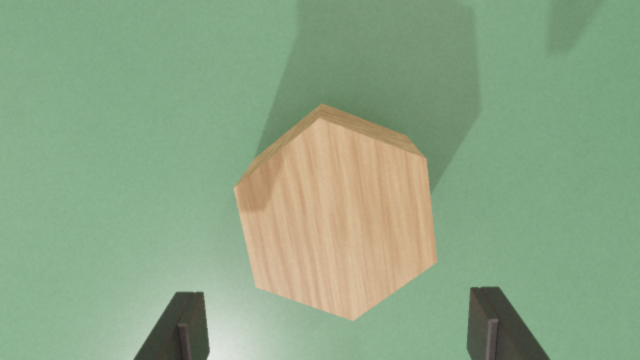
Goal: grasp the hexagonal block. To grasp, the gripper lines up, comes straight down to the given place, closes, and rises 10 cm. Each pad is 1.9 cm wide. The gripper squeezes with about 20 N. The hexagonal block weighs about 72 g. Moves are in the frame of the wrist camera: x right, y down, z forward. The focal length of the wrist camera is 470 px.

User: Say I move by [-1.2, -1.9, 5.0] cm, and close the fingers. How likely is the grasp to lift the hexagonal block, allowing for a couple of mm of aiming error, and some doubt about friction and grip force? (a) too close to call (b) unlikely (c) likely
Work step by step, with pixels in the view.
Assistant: Open fingertips: [207, 230] and [393, 227]
Their height above the table: 1.4 cm
Way in: a finger hits the hexagonal block at [405, 230].
Answer: b

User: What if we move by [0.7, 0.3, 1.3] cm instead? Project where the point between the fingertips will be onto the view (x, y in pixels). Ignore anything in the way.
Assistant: [359, 316]
